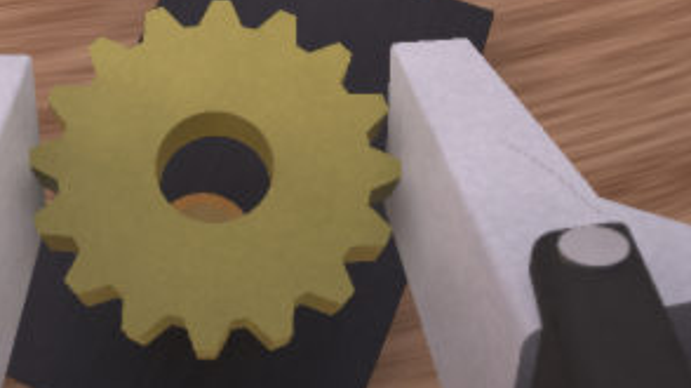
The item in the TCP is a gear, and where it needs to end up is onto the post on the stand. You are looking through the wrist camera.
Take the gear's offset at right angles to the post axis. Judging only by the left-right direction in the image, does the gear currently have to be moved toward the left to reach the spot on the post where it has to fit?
Yes
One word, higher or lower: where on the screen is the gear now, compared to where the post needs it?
higher
